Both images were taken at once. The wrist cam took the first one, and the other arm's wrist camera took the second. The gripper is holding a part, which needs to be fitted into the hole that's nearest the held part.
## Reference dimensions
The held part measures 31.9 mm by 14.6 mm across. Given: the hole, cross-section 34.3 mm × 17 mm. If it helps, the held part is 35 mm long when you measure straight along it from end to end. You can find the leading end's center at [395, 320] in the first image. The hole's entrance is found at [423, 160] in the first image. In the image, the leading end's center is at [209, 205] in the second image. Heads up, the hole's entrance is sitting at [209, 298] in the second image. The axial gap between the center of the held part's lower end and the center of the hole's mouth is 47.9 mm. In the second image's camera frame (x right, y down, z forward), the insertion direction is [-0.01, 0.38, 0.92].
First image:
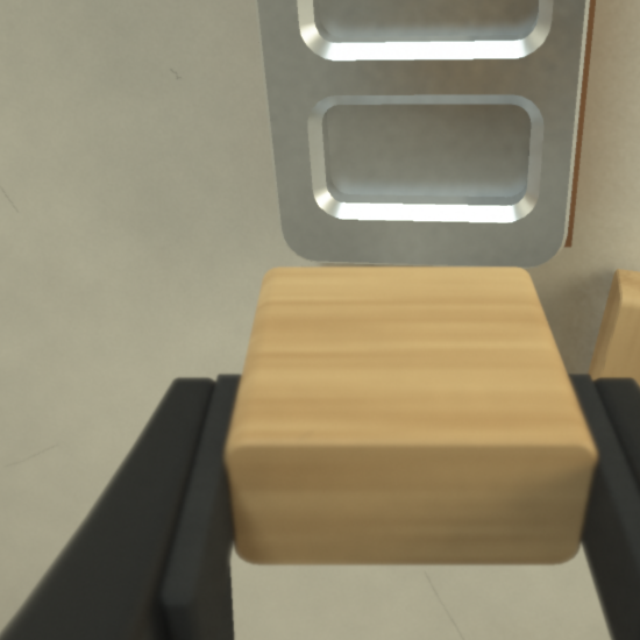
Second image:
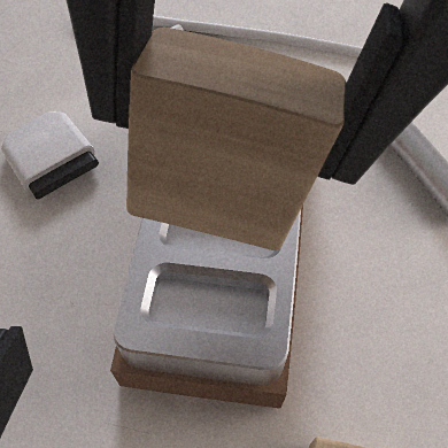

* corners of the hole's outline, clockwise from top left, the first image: [317, 108], [532, 107], [525, 211], [325, 207]
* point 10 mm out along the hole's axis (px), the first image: [416, 182]
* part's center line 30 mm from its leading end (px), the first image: [406, 473]
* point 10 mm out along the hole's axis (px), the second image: [208, 281]
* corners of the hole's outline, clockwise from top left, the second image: [157, 267], [271, 280], [264, 333], [145, 317]
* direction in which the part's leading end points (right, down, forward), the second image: [-0.18, 0.37, 0.91]
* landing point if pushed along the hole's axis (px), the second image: [213, 309]
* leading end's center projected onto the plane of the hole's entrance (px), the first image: [434, 180]
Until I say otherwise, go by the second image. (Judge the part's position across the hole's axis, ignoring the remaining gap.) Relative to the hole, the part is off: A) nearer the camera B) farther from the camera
A
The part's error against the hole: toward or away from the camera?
Toward
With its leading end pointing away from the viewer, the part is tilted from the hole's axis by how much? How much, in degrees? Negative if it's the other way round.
1.0
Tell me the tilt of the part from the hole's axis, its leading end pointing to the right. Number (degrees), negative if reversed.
-9.6
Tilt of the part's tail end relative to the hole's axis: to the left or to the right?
right
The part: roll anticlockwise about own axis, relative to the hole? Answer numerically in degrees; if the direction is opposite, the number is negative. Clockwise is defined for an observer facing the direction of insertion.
-2.7
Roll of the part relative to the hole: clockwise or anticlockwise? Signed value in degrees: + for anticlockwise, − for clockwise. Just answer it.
-2.7
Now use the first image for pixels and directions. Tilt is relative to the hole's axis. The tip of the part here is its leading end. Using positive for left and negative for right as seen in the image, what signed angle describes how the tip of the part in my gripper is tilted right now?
9.0°
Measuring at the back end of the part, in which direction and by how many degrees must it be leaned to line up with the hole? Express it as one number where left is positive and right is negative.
+9.0°
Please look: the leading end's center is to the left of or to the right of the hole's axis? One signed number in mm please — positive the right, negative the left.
2.6
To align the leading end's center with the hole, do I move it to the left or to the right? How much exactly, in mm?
left, 2.6 mm
